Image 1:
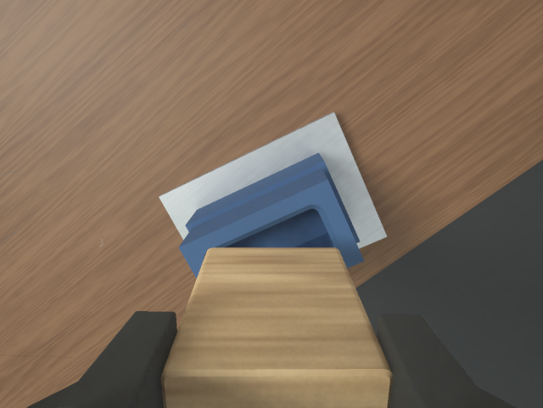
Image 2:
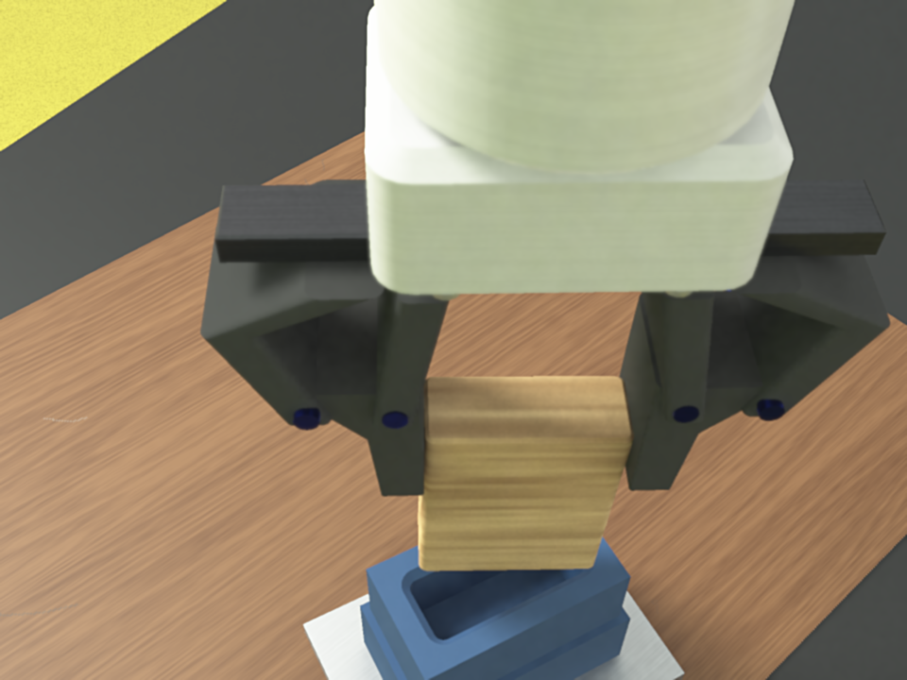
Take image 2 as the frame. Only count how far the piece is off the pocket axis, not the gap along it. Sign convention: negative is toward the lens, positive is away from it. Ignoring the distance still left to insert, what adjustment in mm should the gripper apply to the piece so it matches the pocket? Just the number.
-0.9
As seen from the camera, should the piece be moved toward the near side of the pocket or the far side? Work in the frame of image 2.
near
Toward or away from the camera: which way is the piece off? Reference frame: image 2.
Away from the camera
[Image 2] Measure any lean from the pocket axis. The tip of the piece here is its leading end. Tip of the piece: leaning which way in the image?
Left
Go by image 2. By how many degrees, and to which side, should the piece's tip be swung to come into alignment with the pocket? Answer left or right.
2 degrees, right
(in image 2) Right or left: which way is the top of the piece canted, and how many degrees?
Right, 2 degrees
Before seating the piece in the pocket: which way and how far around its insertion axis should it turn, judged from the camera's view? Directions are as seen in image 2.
counterclockwise 26°
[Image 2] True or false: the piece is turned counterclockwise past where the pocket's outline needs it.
False
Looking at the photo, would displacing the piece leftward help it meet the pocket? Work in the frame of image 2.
Yes
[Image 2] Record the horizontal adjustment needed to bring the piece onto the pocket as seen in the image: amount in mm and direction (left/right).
0.8 mm left
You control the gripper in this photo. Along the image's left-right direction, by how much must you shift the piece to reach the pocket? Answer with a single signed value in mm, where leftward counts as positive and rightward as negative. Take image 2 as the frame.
+0.8 mm
